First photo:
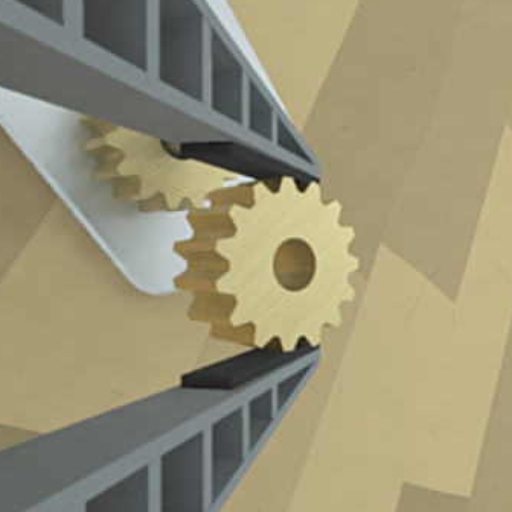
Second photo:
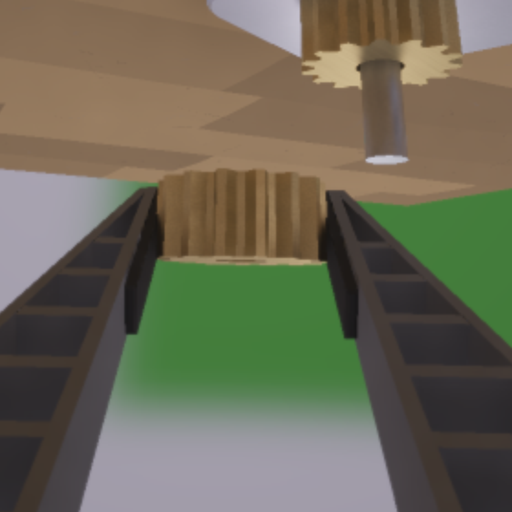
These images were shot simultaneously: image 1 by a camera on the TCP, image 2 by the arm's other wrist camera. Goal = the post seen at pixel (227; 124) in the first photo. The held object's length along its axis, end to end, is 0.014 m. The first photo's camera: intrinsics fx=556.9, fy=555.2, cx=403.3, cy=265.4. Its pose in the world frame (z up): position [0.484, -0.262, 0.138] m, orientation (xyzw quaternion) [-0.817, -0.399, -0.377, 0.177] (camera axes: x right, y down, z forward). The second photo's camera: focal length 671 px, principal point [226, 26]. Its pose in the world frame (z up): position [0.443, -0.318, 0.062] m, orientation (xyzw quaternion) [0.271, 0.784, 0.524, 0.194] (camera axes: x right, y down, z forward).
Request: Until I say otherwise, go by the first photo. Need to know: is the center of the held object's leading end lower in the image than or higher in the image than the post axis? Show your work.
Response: Leading end at [249, 263], post at [227, 124]
Gap along the axis ≈ 4.6 mm
Pushed straight on, it lands at [237, 263]
Its miss has a component of 139.0 px toward the bottom of the picture
Scale that way ≈ 4.94 px/mm
Offset = 139.0 / 4.94 = 28.1 mm
Final answer: lower
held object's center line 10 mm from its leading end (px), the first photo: [280, 264]
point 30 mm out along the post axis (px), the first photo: [325, 97]
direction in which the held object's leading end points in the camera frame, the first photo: [-0.76, -0.01, 0.65]
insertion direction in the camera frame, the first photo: [-0.76, -0.01, 0.65]
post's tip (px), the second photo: [386, 159]
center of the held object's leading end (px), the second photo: [241, 183]
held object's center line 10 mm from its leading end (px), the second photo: [241, 236]
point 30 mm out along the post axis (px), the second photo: [398, 328]
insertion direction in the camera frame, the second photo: [0.02, -0.93, 0.38]
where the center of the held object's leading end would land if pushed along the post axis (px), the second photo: [241, 159]
